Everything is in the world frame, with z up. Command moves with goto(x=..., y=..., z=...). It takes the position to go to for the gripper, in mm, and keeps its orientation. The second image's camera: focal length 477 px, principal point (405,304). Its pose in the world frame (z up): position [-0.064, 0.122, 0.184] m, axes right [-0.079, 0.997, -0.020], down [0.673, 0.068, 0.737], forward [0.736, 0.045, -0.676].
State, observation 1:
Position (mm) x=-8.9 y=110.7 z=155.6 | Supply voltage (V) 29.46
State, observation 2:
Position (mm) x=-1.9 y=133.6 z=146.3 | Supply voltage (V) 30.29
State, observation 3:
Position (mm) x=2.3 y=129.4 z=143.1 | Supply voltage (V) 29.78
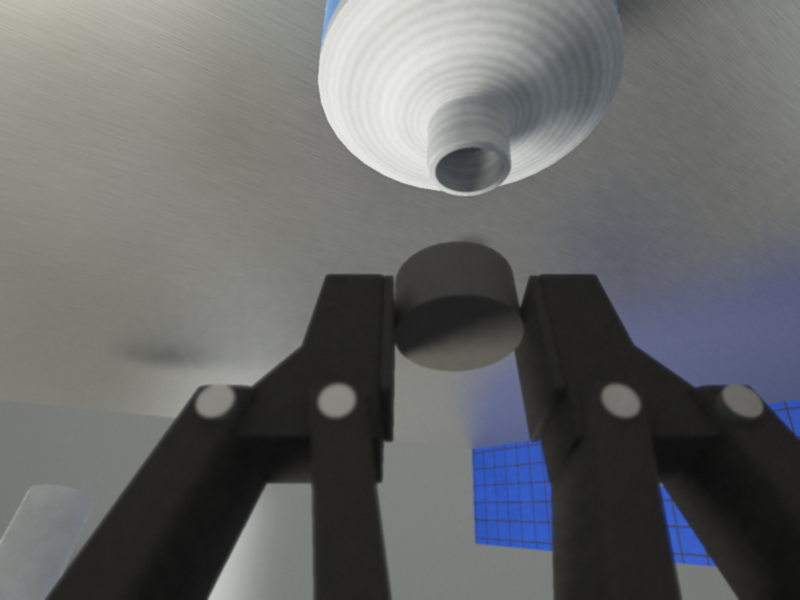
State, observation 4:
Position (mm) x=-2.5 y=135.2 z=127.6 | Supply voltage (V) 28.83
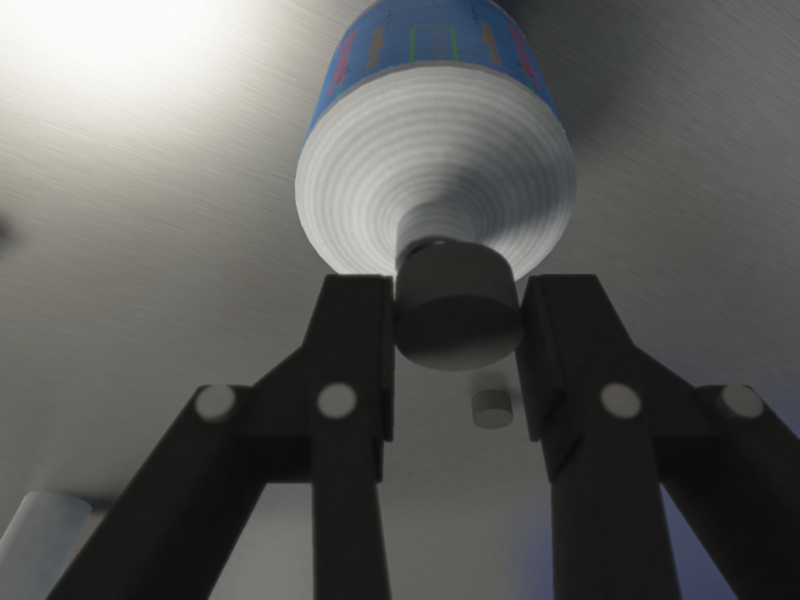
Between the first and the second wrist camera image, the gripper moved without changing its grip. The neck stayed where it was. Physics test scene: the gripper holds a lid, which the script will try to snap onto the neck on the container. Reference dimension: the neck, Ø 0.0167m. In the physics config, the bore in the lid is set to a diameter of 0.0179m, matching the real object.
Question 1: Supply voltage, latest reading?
28.83 V
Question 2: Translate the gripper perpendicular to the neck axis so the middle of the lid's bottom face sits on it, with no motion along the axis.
goto(x=0.1, y=132.4, z=127.6)
